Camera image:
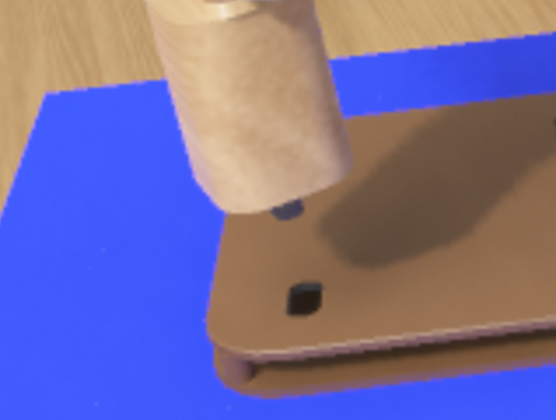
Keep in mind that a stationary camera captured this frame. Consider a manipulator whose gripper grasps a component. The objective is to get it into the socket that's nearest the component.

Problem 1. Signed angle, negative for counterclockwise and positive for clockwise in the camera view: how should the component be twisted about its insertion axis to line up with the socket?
23°

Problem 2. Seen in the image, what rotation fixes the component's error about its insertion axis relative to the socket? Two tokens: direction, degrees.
clockwise 23

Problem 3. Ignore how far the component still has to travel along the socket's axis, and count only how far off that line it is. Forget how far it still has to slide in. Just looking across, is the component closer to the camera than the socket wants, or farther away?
closer

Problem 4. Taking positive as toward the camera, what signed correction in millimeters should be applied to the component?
-2.5 mm

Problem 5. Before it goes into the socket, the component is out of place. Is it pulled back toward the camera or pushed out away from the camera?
Pulled back

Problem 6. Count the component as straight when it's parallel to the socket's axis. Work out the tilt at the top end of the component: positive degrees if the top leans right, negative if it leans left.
-4°

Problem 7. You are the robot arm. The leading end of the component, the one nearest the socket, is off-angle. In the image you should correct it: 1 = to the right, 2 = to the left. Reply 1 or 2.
2

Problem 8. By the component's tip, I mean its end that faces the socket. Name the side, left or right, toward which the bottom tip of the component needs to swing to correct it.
left
